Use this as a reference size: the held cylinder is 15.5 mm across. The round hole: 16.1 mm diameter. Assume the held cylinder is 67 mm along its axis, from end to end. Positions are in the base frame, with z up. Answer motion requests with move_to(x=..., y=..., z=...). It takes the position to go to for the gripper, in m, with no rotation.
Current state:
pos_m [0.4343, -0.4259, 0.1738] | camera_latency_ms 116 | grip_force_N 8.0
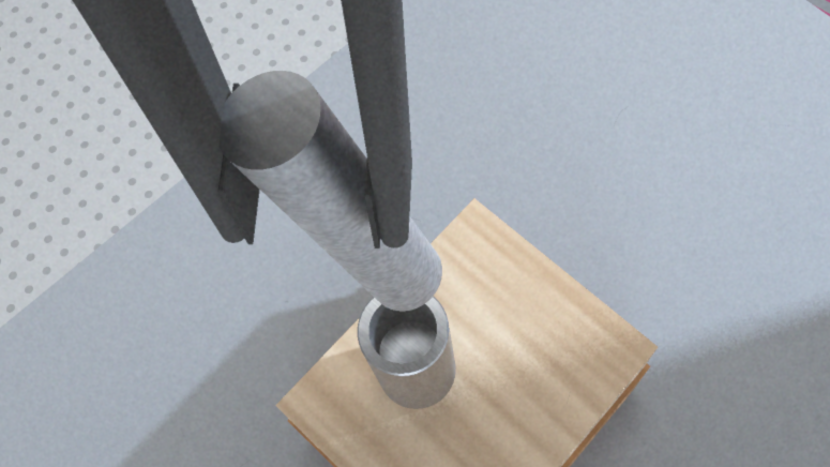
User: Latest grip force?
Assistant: 8.0 N
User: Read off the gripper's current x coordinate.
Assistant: 0.4343 m
